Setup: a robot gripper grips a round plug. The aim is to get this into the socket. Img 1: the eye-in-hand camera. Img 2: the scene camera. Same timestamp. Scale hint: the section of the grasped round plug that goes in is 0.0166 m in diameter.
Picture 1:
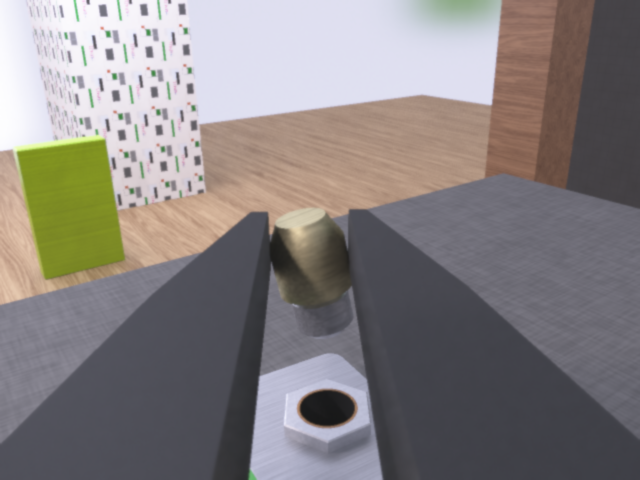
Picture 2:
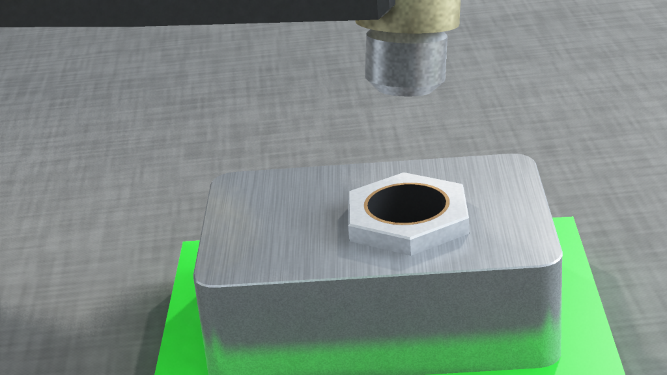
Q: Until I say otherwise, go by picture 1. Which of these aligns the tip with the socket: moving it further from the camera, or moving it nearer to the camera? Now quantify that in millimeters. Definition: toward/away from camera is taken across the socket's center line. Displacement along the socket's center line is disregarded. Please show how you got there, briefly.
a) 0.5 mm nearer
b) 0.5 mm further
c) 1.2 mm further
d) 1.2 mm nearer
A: Picture 1: tip at (327, 327), socket at (327, 407)
Picture 2: tip at (404, 89), socket at (406, 203)
Let g be the gap along the axis, d the offset away from picture 1's camera, and s the offset to the right in picture 1
s ≈ 0.4 mm
In picture 1 it looks 22.3 mm out along the axis: 0.78 g + 0.63 d = 22.3
In picture 2 it looks 23.6 mm out along the axis: 0.87 g - 0.24 d - 0.43 s = 23.6
Solving: g = 27.6 mm, d = 1.2 mm
=> d
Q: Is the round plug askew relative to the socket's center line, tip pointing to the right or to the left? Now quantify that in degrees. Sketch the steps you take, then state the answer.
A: Tip at (327, 327)
30 mm back along its center line: (304, 234)
If it were straight, that would be at (325, 231)
The difference has a component of 21.5 px to the left
At about 3.69 px/mm, that's 21.5 / 3.69 = 5.8 mm
Its rear end leans asin(5.8 / 30) = 11° that way, so its tip points to the right
=> 11° right
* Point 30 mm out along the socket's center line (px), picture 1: (325, 322)
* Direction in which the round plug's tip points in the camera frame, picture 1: [0.21, 0.90, 0.38]
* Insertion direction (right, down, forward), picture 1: [0.02, 0.92, 0.38]
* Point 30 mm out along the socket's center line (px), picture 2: (399, 77)
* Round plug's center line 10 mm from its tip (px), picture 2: (406, 42)
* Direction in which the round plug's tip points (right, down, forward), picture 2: [-0.02, 0.95, 0.32]
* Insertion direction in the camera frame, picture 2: [0.08, 0.88, 0.48]
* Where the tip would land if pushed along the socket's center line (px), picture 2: (410, 205)
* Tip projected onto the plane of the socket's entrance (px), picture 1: (328, 404)
